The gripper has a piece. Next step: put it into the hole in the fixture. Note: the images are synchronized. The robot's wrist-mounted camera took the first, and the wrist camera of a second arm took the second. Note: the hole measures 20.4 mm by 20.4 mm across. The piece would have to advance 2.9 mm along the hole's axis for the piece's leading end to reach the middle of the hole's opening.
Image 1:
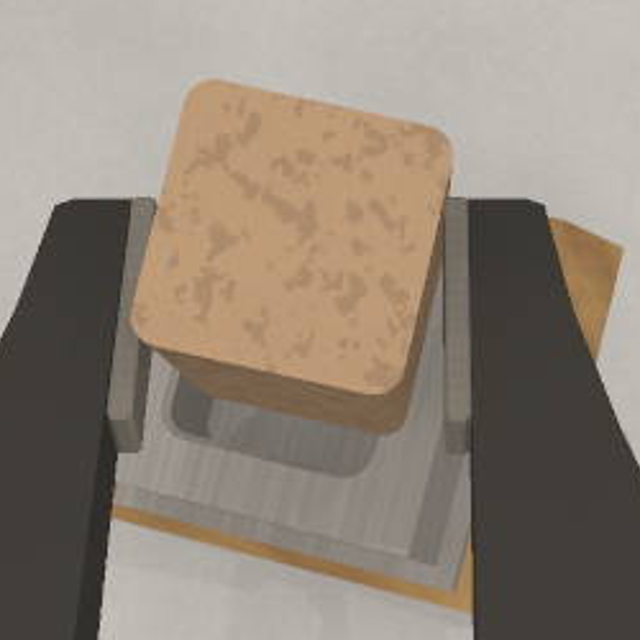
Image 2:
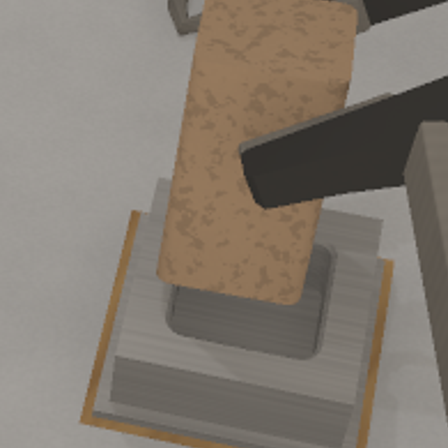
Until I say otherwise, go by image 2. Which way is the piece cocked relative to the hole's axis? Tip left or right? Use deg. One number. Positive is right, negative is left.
0

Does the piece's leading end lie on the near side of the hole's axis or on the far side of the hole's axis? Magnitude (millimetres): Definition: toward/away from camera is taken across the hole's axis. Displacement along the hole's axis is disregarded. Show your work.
Image 2: tip at (233, 250), hole at (252, 286)
Image 1: tip at (320, 310), hole at (288, 346)
Let g be the gap along the axis, d the offset away from image 2's camera, and s the offset to the right in image 2
s ≈ -3.5 mm
In image 2 it looks 4.3 mm out along the axis: 0.61 g + 0.79 d + 0.01 s = 4.3
In image 1 it looks -0.9 mm out along the axis: 0.37 g - 0.89 d - 0.28 s = -0.9
Solving: g = 2.8 mm, d = 3.3 mm
Answer: Far side, 3.3 mm

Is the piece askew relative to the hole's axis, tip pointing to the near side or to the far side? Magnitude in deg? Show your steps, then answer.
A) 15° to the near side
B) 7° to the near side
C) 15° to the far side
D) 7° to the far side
If it were straight, the piece would be seen about 38° from end-on
It's seen about 53° from end-on
Its rear end leans 53 - 38 = 15° to the far side, so its tip points to the near side
Answer: A

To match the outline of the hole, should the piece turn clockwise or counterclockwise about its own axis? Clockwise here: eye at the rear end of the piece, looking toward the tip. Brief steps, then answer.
Across its tip, its midline runs from (163, 238) to (304, 263)
Matched to the hole, that would run from (163, 236) to (304, 264)
So it's rolled about 2° counterclockwise
Answer: Clockwise

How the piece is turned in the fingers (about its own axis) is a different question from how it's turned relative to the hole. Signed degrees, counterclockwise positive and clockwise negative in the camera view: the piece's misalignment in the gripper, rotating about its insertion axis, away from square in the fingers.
-13°

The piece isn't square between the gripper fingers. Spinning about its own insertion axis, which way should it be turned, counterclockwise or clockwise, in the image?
counterclockwise

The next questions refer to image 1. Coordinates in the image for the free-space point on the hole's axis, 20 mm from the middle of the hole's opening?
(211, 300)

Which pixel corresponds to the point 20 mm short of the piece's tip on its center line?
(306, 273)

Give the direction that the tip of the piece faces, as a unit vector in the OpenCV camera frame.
[0.02, 0.14, 0.99]

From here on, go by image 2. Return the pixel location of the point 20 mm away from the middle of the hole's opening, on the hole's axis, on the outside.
(271, 196)

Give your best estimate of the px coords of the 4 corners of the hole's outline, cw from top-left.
(192, 216), (334, 244), (314, 359), (167, 329)

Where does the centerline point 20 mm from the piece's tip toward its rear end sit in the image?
(257, 133)

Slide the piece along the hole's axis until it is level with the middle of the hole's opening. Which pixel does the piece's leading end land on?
(231, 263)

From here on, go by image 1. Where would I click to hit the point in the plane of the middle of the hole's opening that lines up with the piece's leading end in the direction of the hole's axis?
(329, 317)
